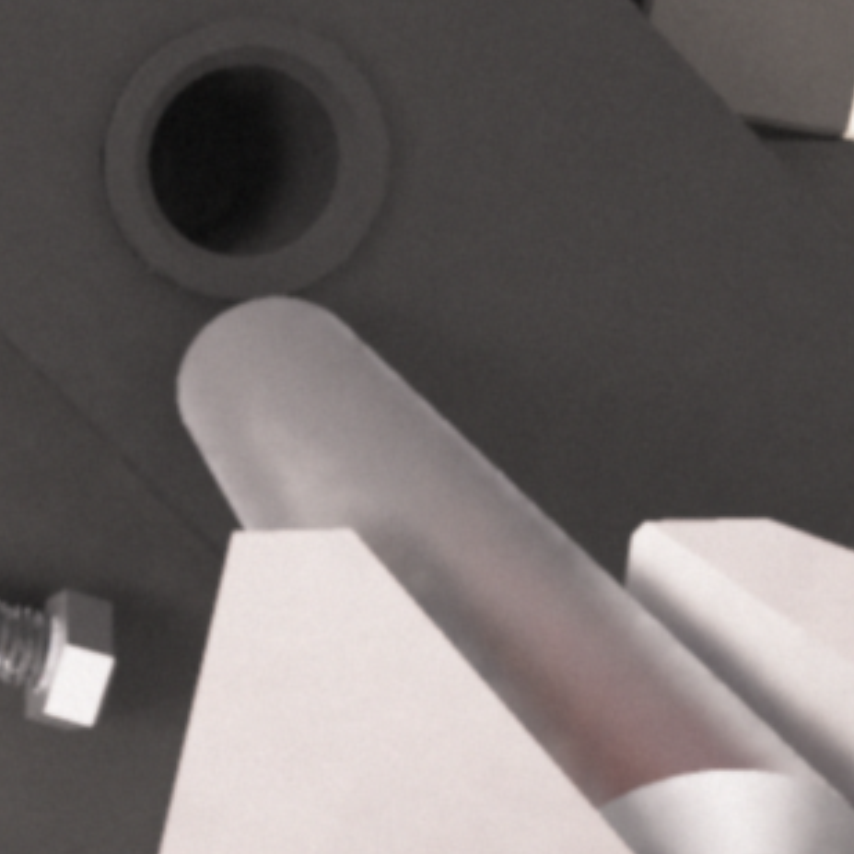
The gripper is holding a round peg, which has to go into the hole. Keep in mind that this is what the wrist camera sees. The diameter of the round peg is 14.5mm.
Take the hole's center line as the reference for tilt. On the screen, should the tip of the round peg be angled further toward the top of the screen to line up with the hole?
No
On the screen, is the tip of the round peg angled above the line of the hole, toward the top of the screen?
Yes
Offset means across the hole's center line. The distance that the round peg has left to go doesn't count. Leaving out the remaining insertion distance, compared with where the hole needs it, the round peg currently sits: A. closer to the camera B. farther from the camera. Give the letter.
B
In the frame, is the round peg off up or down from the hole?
down
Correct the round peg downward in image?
No
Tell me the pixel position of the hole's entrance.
(249, 161)
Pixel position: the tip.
(262, 375)
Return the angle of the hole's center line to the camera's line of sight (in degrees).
18 degrees
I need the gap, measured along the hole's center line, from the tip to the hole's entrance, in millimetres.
2.4 mm
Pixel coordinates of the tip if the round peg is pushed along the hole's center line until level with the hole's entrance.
(252, 369)
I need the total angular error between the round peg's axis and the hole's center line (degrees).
12 degrees
